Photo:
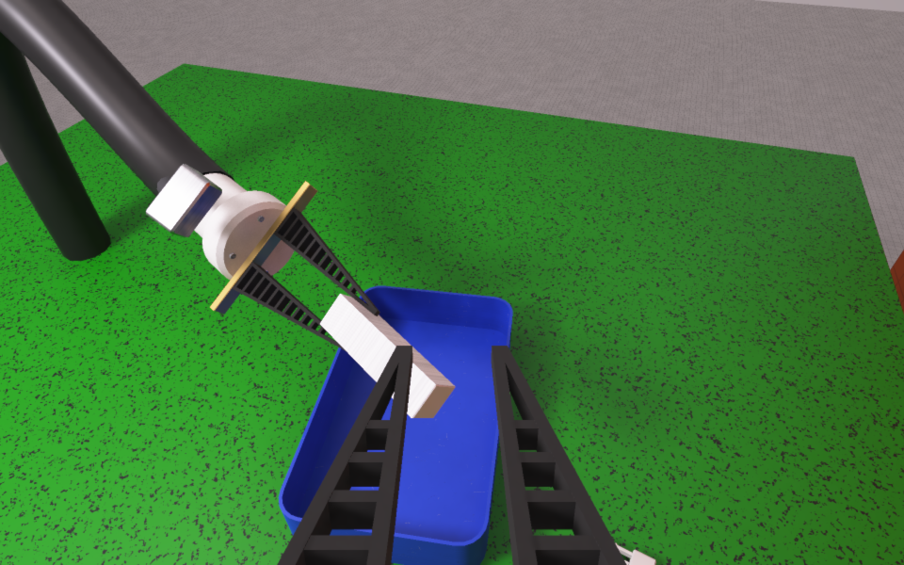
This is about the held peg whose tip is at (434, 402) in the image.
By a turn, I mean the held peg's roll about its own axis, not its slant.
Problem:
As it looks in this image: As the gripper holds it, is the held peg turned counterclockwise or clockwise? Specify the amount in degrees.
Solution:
Counterclockwise, 9°
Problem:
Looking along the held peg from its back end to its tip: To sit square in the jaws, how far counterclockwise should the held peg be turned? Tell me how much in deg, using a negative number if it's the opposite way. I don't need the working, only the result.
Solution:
9
